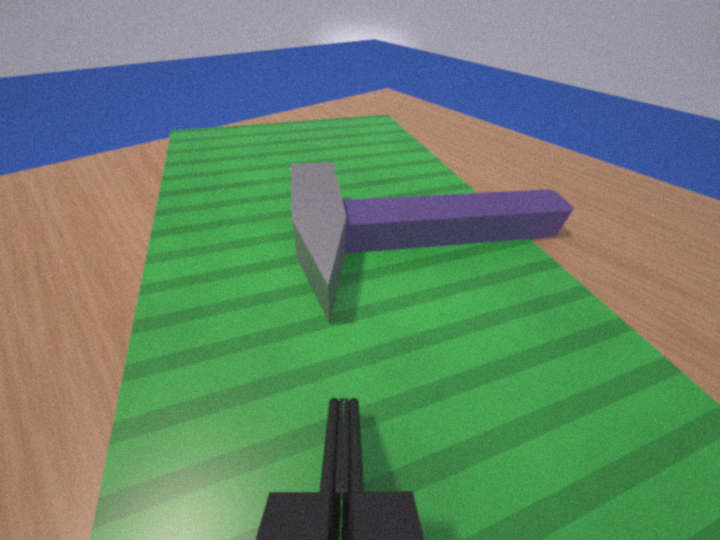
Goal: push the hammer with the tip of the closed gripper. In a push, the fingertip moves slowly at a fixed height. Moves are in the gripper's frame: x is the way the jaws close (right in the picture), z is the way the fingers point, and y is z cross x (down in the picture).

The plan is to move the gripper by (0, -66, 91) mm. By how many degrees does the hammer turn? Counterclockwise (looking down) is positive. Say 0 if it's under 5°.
0
